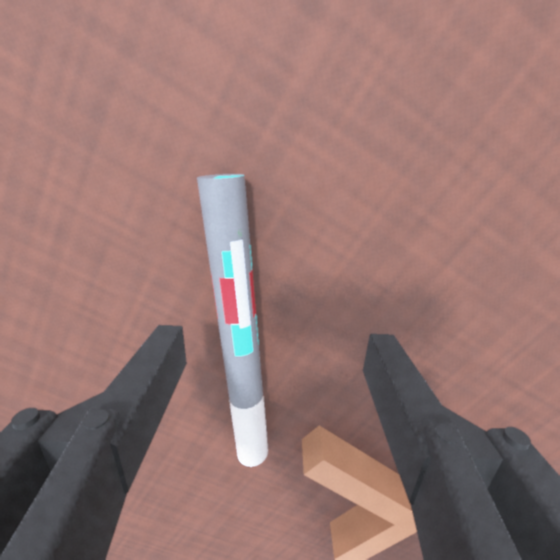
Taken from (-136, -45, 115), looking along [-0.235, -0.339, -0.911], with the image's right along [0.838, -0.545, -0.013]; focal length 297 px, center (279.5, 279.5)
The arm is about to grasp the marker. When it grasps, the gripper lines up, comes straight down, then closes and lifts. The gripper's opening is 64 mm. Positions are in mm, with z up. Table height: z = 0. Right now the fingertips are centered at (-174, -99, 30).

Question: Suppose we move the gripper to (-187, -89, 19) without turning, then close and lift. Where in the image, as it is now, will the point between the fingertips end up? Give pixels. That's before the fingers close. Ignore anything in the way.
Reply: (233, 327)

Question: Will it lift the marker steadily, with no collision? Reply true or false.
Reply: false
